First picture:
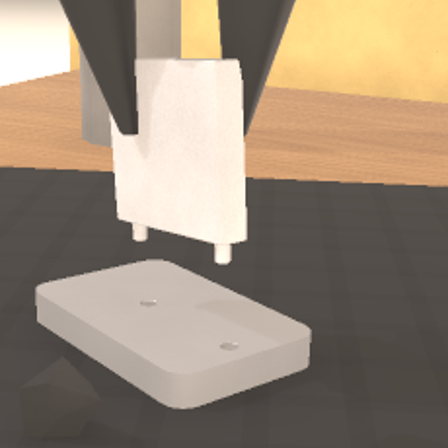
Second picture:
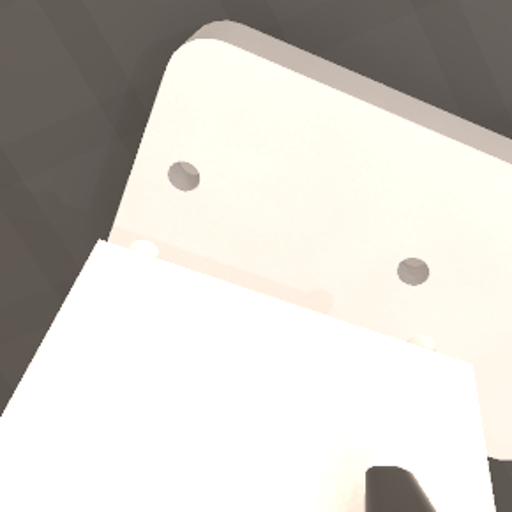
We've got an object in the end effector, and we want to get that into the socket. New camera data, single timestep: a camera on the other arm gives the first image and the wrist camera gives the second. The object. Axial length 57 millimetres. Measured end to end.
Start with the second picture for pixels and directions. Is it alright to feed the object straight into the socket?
Not yet. Tilt the object's rear end 6° left, pivoting on its leading end. Move the object 2.0 mm left and 1.7 mm farther from the camera. Then slide it straight in.

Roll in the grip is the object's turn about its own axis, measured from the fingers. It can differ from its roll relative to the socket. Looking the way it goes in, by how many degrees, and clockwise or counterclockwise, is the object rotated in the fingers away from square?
It's rotated 23° clockwise away from square.

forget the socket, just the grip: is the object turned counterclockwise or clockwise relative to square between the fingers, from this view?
clockwise
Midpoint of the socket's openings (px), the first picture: (186, 323)
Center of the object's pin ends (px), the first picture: (179, 250)
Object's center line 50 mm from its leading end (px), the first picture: (170, 85)
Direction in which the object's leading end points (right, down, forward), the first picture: [0.03, 0.95, 0.32]
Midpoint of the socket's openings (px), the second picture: (299, 225)
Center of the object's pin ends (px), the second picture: (285, 298)
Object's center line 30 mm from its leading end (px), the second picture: (261, 452)
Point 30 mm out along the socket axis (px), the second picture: (261, 325)
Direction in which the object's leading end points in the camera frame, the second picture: [0.00, -0.40, 0.91]
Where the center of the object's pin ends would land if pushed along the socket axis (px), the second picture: (313, 220)
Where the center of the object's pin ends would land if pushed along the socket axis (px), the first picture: (178, 323)
